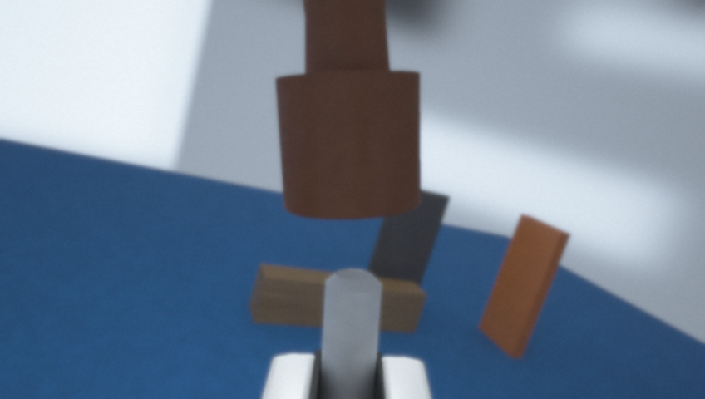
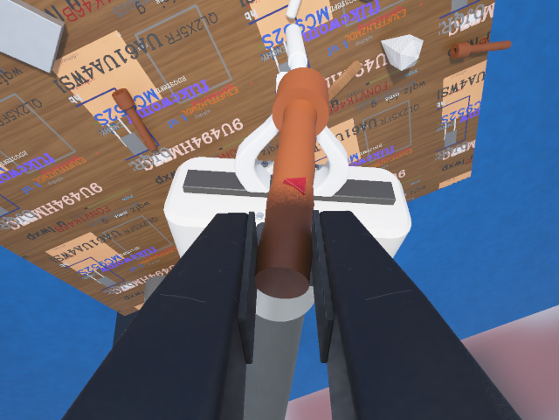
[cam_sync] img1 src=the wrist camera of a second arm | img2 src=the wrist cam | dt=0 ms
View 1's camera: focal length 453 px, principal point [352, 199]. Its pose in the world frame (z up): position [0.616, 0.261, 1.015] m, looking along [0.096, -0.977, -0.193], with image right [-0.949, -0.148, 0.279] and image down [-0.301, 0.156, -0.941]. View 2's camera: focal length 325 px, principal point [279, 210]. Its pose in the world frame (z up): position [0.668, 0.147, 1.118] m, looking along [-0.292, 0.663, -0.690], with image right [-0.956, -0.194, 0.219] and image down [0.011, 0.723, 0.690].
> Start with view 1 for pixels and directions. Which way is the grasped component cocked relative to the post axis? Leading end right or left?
Right

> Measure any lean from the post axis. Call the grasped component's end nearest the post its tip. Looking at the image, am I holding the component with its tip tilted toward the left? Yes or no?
No

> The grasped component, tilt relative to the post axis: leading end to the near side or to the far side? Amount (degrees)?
Far side, 4°

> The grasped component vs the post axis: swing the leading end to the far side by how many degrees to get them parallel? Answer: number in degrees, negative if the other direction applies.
-4

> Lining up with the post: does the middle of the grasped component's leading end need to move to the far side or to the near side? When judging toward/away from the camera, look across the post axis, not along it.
Near side
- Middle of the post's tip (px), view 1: [354, 274]
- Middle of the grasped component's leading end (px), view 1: [352, 204]
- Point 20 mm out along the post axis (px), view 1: [363, 131]
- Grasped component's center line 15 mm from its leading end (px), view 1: [348, 99]
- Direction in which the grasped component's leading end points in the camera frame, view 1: [0.04, 0.98, 0.19]
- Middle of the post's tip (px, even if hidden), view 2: [302, 93]
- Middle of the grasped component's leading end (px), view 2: [302, 93]
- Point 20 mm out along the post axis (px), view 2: [305, 113]
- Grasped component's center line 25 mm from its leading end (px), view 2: [299, 125]
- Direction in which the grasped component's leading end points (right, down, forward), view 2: [0.10, -0.69, 0.72]
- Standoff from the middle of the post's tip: 9.5 mm
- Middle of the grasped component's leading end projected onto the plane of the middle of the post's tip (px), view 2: [301, 84]
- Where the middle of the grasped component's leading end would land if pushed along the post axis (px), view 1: [348, 266]
